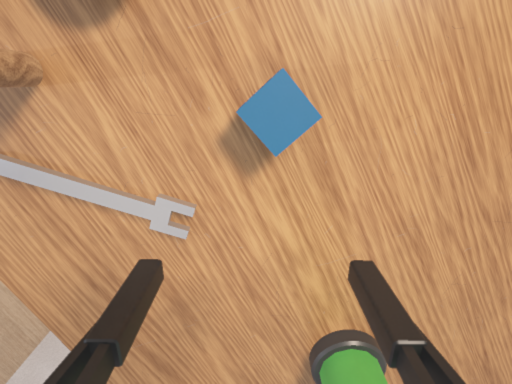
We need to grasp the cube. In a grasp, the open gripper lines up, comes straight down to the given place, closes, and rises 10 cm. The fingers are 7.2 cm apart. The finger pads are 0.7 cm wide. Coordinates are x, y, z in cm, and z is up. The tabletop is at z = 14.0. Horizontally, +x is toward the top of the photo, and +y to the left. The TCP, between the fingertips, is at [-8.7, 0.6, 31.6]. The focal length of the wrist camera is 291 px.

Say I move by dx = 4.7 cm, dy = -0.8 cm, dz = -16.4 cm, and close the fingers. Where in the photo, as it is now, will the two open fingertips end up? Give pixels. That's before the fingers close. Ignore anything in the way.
[224, 110] and [307, 111]

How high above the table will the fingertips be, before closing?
1.2 cm

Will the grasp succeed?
No
